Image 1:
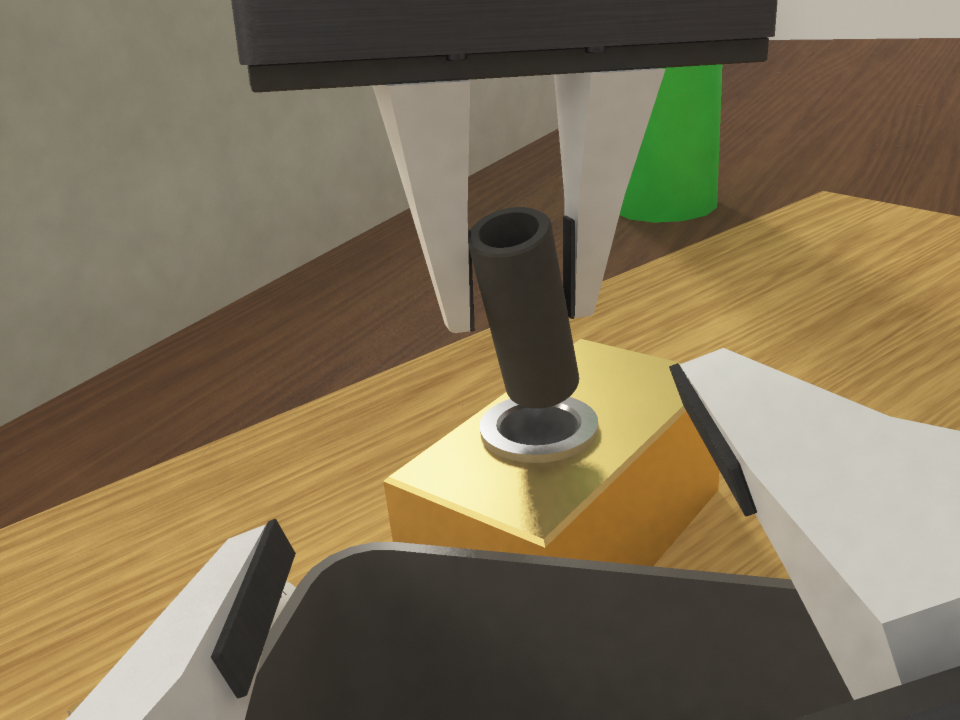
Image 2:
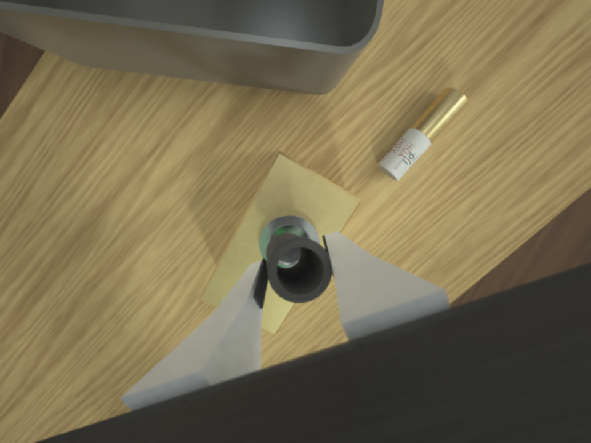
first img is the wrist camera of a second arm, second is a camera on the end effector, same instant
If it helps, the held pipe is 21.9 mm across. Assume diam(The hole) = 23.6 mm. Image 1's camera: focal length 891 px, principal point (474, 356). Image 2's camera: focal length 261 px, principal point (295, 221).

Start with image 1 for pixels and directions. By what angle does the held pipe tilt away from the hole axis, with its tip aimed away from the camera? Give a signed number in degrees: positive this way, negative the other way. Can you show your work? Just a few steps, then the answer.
If it were straight, the held pipe would be seen about 62° from end-on
It's seen about 47° from end-on
Its rear end leans 62 - 47 = 15° closer to the camera, so its tip points farther from the camera
Final answer: 15
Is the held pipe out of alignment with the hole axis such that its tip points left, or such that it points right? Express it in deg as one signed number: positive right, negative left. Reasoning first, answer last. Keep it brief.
Tip at (542, 381)
50 mm back along its center line: (511, 242)
If it were straight, that would be at (532, 218)
The difference has a component of 22.4 px left
At about 3.81 px/mm, that's 22.4 / 3.81 = 5.9 mm
Its rear end leans asin(5.9 / 50) = 7° that way, so its tip points right
Final answer: 7
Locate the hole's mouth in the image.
(538, 422)
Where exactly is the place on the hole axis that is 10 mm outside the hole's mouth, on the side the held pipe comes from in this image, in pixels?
(536, 393)
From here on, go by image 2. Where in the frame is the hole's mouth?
(289, 245)
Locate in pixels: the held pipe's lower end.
(286, 253)
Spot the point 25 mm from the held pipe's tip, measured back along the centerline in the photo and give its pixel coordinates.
(291, 259)
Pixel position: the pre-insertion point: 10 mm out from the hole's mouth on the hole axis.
(289, 251)
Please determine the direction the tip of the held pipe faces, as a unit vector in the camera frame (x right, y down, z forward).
[-0.12, 0.01, 0.99]
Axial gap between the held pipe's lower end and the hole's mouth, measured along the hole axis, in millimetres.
14.1 mm
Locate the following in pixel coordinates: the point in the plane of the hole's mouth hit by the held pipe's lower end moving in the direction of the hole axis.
(286, 244)
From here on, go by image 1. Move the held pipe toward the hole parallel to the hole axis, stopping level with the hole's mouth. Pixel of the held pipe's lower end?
(544, 423)
